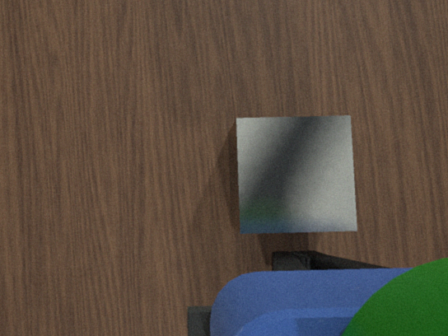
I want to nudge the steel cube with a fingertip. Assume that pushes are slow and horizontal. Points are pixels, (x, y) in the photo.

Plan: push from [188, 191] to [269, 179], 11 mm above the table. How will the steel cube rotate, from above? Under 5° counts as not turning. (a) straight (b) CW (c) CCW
a
